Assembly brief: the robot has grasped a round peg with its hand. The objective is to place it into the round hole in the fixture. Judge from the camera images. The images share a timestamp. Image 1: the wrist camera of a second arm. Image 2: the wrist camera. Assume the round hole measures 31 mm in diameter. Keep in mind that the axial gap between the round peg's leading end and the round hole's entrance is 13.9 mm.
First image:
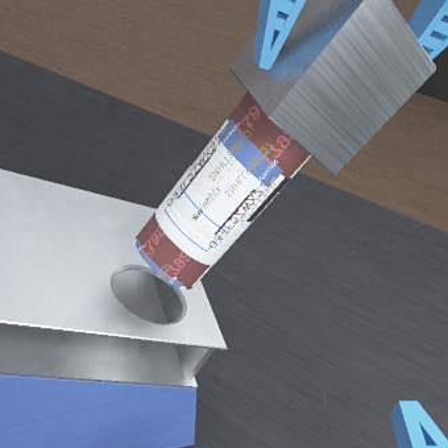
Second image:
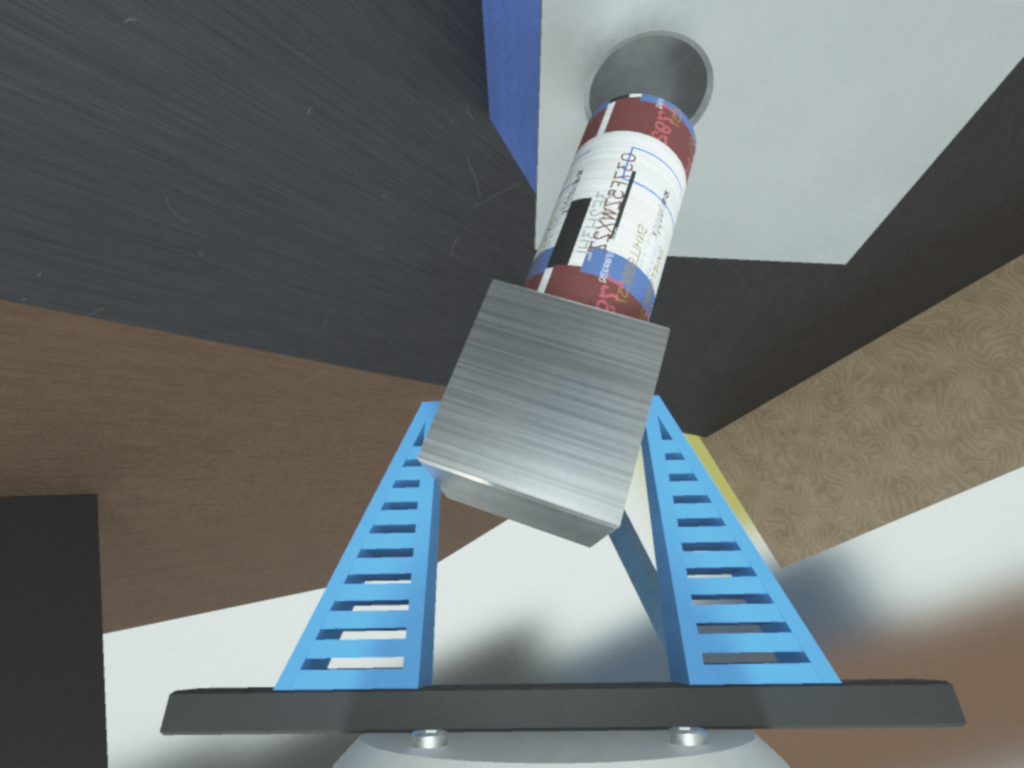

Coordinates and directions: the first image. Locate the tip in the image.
[165, 261]
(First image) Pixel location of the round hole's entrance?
[149, 293]
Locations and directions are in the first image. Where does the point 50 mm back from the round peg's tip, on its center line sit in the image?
[255, 154]
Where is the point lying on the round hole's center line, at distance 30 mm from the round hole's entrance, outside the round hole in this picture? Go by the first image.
[182, 235]
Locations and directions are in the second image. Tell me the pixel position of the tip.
[638, 145]
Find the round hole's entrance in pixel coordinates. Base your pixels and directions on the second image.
[646, 97]
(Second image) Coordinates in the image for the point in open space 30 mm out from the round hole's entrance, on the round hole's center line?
[651, 176]
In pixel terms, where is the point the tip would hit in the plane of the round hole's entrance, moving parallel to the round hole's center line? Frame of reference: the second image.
[636, 111]
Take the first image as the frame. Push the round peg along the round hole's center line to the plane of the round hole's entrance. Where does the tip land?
[151, 287]
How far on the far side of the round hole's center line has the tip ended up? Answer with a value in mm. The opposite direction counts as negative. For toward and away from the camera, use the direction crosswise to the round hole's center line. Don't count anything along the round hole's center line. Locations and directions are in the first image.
4.5
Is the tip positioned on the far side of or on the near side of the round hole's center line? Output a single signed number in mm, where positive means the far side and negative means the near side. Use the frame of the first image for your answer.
4.5
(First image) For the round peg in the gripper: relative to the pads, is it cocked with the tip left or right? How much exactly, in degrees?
left, 20°
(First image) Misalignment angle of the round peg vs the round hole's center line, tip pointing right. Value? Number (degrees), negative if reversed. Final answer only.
-10
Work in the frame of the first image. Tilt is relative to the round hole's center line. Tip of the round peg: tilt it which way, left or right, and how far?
10° to the right
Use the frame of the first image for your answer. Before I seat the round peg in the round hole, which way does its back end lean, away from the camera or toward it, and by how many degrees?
Away from the camera, by 11 degrees.
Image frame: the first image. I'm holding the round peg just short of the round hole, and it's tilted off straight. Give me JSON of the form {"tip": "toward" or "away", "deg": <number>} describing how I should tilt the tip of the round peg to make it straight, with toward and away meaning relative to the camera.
{"tip": "away", "deg": 11}
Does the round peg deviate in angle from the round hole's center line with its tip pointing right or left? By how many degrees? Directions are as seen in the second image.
right, 15°
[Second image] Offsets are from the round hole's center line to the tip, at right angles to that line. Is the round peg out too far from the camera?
Yes
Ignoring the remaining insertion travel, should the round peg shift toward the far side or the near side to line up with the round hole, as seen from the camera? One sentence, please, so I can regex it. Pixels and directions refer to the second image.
It should shift toward the near side.
